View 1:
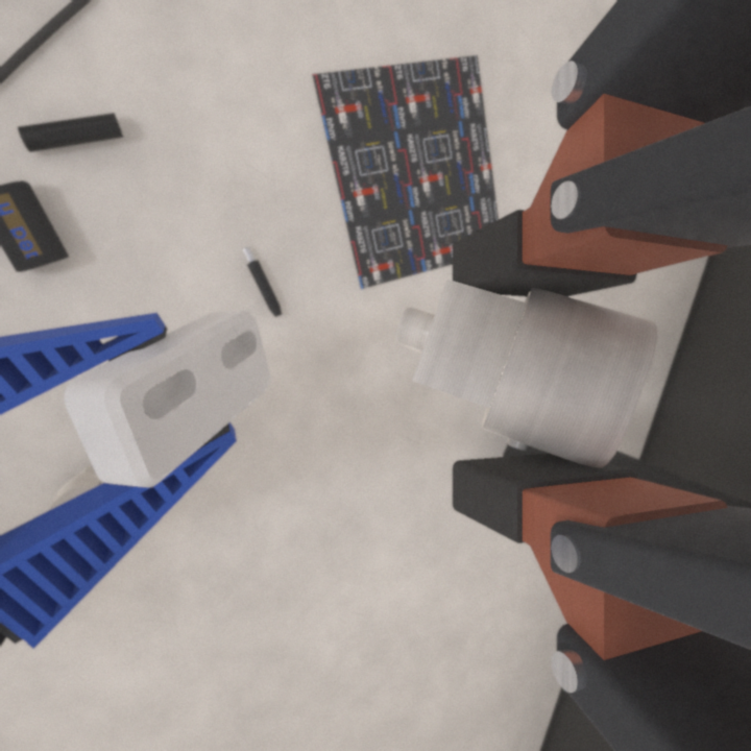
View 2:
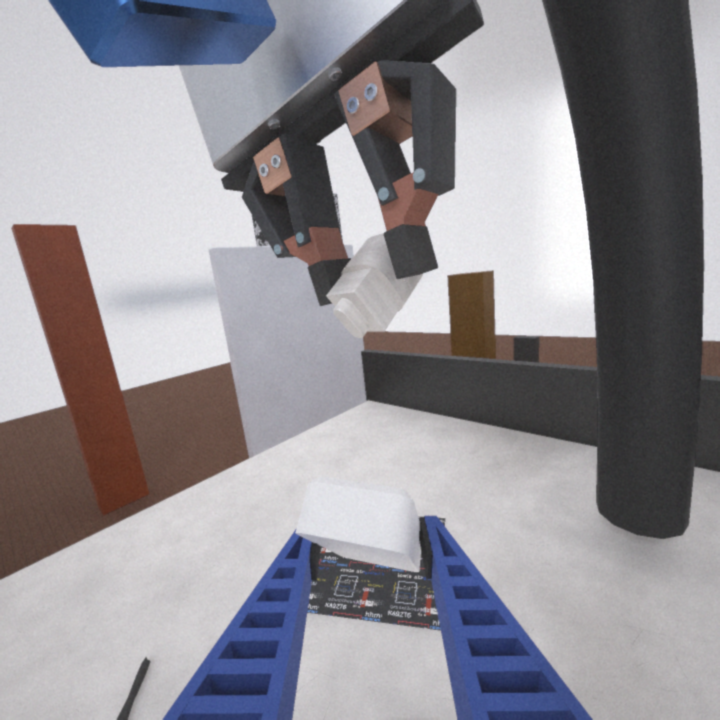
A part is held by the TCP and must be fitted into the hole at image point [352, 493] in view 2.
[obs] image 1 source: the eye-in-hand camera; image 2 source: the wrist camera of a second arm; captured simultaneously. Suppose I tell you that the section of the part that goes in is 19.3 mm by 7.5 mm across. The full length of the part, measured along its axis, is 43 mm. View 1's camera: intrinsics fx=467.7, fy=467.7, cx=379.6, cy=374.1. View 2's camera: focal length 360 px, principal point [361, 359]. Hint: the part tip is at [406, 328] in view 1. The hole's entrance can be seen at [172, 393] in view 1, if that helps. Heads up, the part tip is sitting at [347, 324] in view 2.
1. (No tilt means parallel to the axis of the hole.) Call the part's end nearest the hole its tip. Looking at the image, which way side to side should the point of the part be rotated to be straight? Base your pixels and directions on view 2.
Right
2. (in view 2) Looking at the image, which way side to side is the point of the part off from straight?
Left
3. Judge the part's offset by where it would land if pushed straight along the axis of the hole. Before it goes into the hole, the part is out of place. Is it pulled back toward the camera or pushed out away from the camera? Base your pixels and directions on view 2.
Pushed out
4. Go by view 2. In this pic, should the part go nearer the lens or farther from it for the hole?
Nearer
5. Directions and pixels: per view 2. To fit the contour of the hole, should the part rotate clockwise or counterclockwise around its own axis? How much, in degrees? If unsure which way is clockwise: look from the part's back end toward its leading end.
28° counterclockwise
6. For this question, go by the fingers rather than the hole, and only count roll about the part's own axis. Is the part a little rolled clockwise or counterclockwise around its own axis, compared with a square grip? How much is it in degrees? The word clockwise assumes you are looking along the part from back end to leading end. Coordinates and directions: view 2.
2° clockwise
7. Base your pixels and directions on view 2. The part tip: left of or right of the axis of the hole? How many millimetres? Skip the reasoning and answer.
16 mm left
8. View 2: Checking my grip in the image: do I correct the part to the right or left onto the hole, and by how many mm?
Right, 16 mm
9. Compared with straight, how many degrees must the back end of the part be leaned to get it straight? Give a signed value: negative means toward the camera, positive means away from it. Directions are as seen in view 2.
+8°
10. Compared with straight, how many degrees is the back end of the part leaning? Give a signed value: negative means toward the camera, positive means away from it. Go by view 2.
-8°
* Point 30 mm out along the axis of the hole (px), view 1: [264, 395]
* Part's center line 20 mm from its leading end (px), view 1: [498, 358]
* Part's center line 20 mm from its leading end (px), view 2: [370, 292]
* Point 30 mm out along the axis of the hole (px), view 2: [368, 410]
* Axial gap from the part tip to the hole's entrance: 70 mm
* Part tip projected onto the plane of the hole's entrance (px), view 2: [304, 485]
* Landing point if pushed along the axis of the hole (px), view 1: [150, 337]
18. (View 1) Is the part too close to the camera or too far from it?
Too close
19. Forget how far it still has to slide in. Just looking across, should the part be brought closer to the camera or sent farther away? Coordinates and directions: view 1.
farther away
